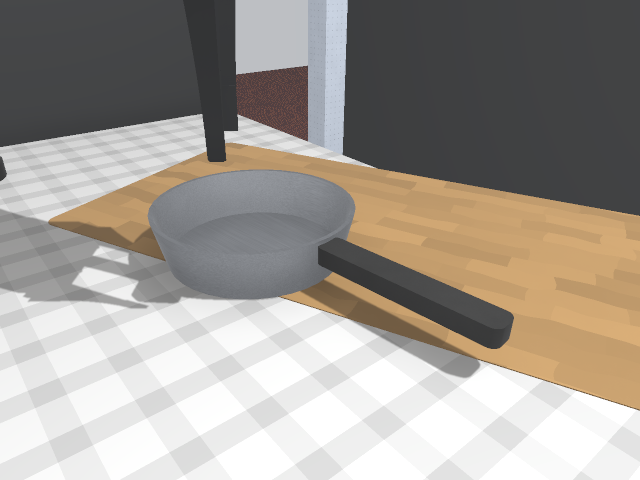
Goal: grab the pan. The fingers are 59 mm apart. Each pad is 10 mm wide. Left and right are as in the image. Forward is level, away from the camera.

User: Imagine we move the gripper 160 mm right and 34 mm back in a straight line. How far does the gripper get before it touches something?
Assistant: All the way
